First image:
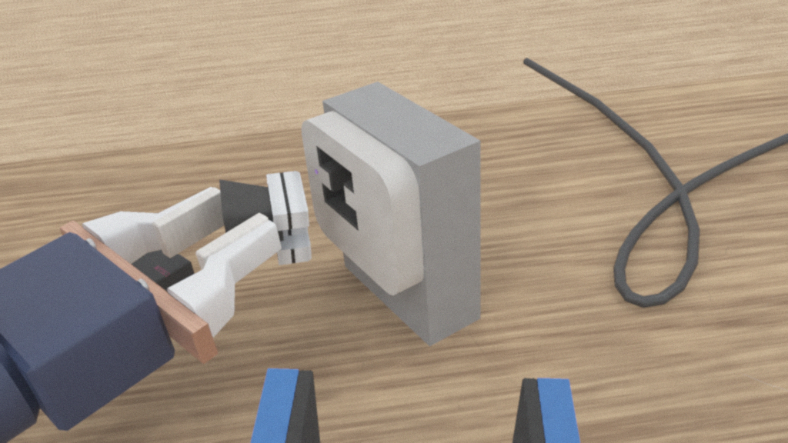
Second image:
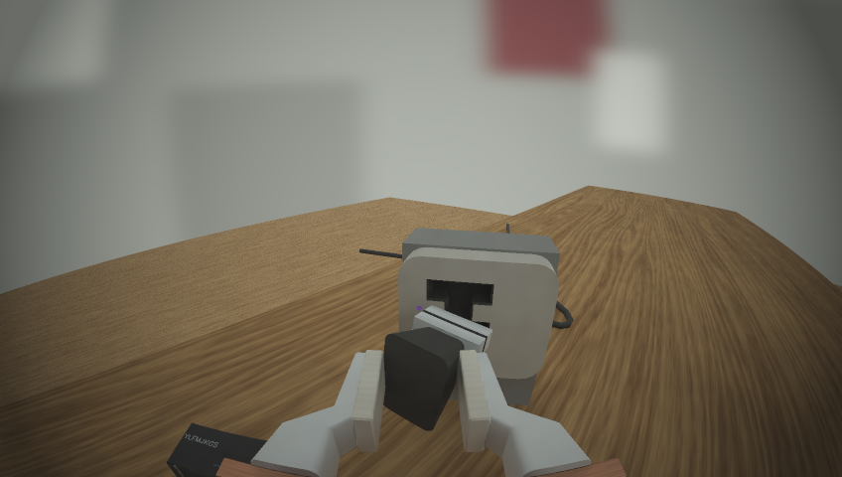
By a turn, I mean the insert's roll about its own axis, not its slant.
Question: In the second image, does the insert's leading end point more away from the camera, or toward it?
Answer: Away
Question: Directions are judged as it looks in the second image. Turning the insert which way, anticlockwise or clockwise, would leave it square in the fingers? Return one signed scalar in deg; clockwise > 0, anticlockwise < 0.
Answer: -9
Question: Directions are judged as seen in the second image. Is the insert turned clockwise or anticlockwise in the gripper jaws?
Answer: Clockwise
